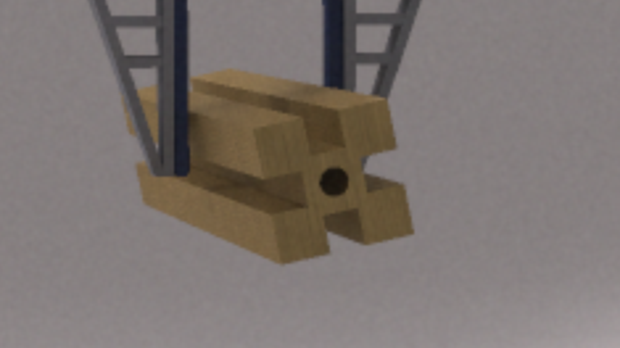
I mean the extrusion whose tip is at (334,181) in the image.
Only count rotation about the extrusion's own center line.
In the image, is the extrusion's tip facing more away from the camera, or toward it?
toward
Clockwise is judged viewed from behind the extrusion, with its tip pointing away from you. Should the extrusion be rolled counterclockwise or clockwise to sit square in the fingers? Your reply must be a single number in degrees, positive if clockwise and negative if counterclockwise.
-11.5
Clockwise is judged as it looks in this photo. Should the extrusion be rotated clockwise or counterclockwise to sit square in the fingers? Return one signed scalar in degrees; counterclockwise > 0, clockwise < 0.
-11.5
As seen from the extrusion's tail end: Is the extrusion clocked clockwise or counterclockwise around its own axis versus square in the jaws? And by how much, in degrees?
11.5° clockwise
